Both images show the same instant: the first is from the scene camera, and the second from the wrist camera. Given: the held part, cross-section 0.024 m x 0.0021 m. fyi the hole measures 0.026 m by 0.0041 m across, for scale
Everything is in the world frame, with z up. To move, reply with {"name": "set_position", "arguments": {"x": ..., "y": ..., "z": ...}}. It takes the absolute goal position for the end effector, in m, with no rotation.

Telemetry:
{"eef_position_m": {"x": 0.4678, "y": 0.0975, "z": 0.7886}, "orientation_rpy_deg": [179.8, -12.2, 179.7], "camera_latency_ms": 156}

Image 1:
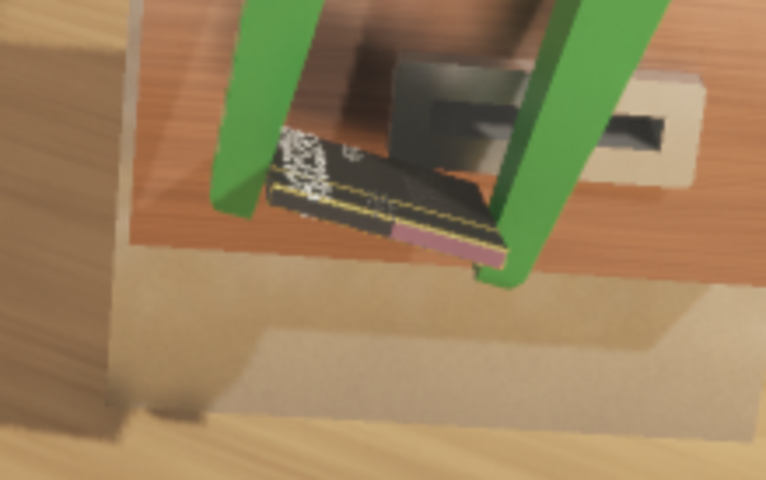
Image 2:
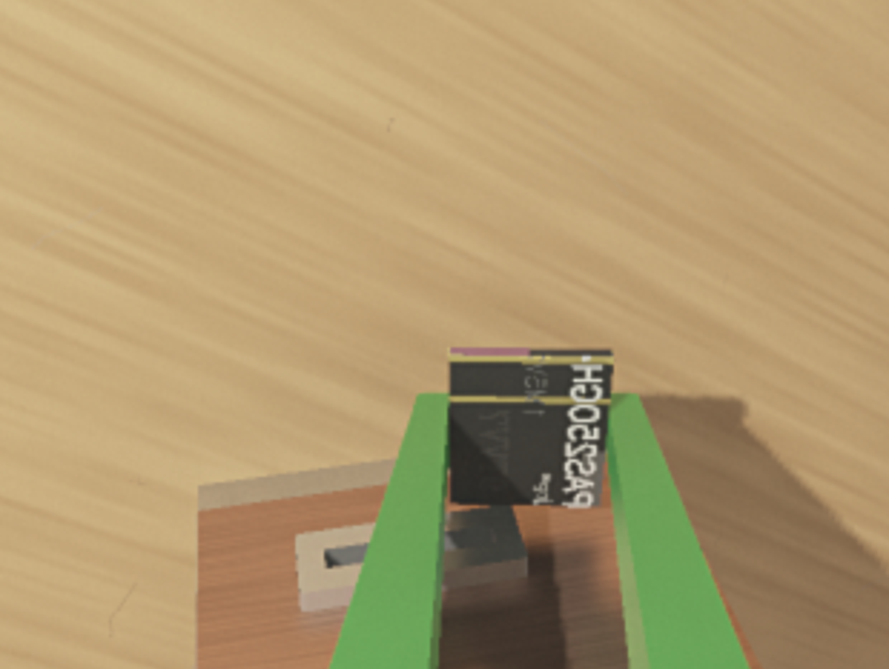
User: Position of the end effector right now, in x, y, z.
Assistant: {"x": 0.4678, "y": 0.0975, "z": 0.7886}
